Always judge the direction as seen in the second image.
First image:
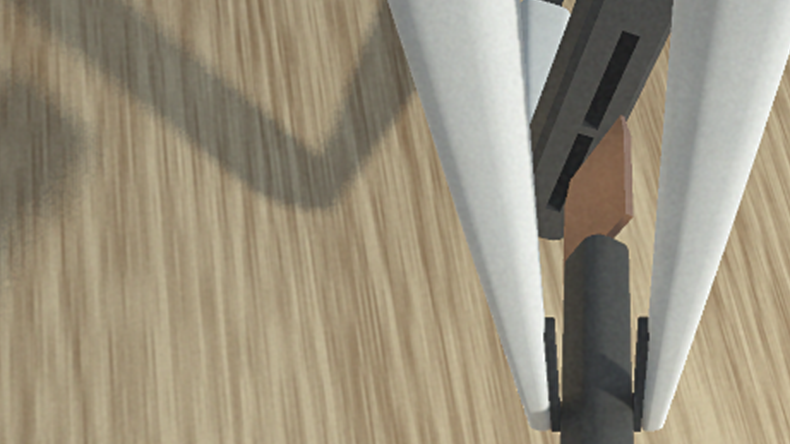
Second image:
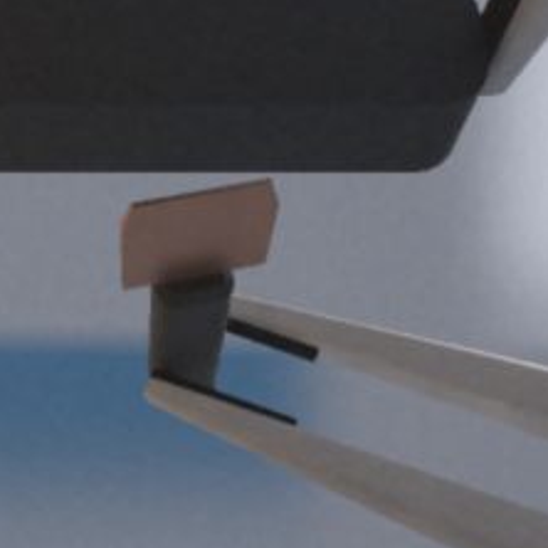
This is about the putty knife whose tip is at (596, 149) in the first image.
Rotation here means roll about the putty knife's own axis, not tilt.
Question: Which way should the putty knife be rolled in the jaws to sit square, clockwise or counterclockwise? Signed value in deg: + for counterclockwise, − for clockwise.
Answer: -32

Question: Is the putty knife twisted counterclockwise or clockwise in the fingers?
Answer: Counterclockwise

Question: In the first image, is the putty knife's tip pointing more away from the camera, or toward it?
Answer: Away
